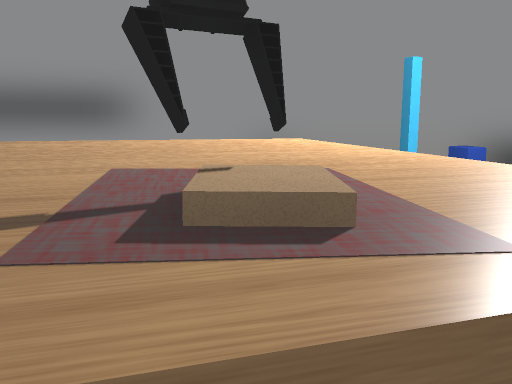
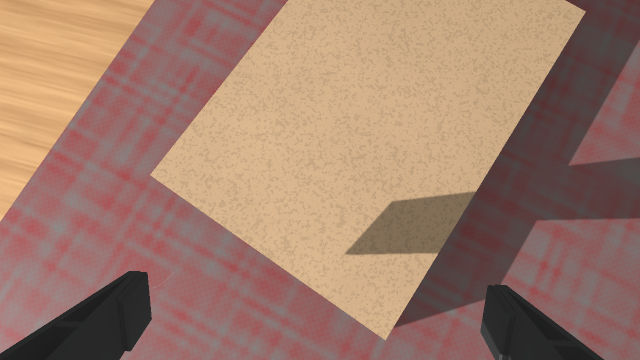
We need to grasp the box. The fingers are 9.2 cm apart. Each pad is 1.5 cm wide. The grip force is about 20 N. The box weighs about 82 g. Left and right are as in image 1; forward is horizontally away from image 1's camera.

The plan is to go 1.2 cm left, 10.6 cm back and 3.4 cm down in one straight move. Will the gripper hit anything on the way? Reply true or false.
true
